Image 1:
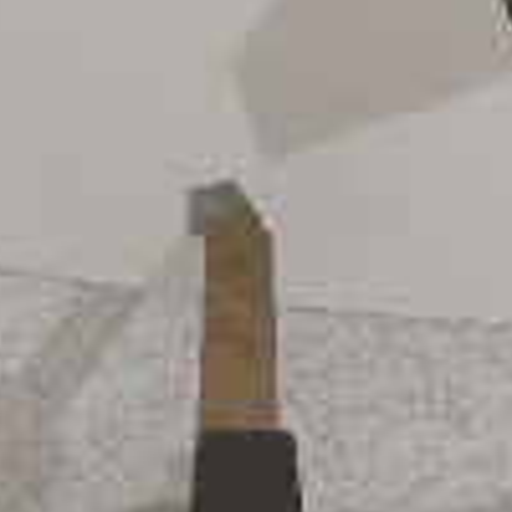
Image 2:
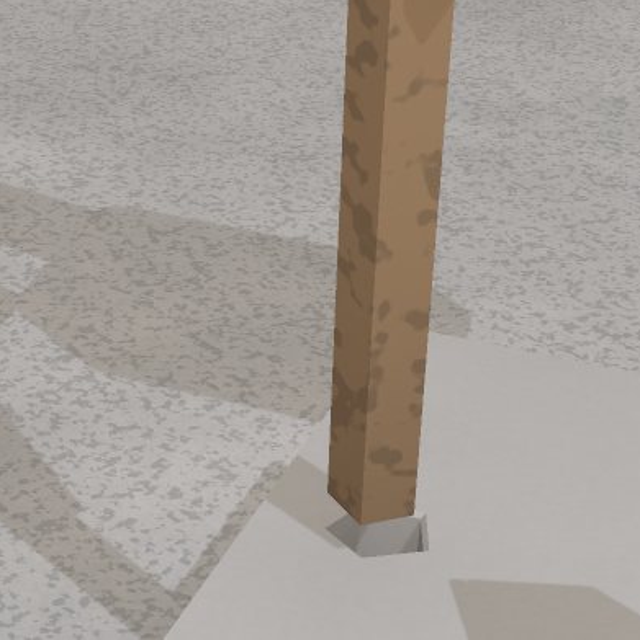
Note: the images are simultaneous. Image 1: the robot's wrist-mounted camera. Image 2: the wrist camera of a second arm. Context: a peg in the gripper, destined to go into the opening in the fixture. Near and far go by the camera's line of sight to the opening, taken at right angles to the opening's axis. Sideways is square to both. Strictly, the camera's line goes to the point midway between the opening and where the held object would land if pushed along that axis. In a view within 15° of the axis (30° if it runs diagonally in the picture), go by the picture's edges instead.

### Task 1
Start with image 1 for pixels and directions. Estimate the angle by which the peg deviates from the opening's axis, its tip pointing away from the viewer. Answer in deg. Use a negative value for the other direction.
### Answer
7

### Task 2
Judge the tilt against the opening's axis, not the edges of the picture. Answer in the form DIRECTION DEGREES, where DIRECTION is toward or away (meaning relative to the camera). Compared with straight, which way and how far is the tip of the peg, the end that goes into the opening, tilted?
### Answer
away 7

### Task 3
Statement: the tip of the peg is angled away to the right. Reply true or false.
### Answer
false

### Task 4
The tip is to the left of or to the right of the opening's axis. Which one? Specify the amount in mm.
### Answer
Right, 2.8 mm

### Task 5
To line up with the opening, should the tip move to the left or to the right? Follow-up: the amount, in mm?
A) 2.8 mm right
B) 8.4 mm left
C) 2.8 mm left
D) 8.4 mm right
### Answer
C

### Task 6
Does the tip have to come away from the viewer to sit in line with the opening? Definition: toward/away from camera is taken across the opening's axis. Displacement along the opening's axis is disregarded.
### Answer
Yes
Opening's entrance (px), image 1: (219, 216)
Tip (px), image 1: (236, 237)
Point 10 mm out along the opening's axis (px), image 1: (198, 254)
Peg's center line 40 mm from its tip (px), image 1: (234, 417)
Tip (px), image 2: (374, 494)
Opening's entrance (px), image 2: (378, 528)
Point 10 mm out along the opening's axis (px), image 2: (388, 426)
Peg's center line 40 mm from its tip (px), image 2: (399, 83)
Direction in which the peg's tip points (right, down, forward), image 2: [0.01, 0.83, 0.56]
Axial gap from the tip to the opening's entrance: 5.0 mm
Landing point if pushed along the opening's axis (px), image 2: (370, 545)
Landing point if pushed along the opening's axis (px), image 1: (246, 218)

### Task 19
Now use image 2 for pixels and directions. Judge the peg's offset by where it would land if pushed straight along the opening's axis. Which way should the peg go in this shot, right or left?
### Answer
It should go right.

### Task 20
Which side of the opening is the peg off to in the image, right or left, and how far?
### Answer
Left, 0.6 mm

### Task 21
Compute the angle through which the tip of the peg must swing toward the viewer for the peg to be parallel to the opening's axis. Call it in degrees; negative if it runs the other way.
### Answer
13

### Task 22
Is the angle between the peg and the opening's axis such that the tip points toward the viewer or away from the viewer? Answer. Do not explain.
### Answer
Away
